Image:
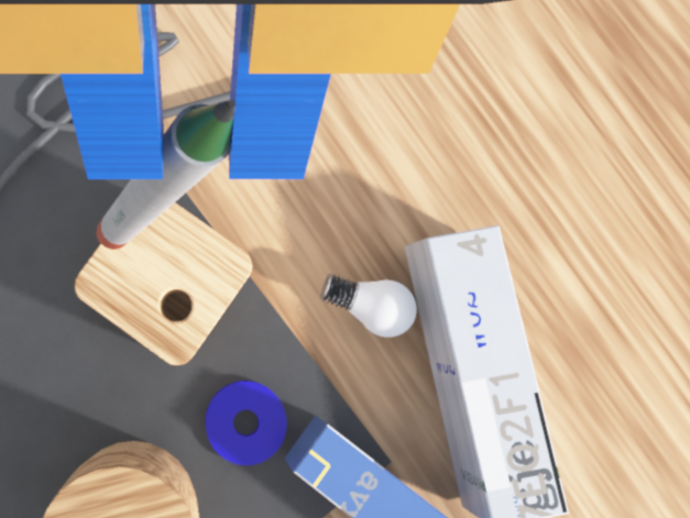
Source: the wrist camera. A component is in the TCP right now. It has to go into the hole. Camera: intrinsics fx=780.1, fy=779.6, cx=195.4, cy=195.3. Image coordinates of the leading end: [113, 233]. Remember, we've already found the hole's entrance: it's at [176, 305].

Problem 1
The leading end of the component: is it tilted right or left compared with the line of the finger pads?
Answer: Left
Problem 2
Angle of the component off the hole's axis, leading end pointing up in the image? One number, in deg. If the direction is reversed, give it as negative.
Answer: -1
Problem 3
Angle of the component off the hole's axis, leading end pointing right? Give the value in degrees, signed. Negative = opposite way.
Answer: -13
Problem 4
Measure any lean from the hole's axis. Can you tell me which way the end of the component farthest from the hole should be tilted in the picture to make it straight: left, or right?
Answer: Left
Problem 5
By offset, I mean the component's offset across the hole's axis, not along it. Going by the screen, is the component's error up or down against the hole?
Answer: The error is up on the screen.
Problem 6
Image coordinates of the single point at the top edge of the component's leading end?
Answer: [113, 219]
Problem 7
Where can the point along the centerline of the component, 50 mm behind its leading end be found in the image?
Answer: [137, 206]
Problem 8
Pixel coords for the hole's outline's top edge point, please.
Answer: [176, 289]
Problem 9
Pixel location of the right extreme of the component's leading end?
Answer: [126, 233]
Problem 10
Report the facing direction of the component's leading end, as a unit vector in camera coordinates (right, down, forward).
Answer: [-0.22, 0.18, 0.96]
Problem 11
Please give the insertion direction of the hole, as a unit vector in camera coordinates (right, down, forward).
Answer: [0.00, 0.16, 0.99]
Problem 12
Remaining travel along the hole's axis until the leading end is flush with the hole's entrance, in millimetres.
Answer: Can't tell exactly when looking along the axis: about 23 to 52 mm. A side view would settle it.
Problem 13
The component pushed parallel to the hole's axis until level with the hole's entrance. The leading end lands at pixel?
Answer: [123, 243]
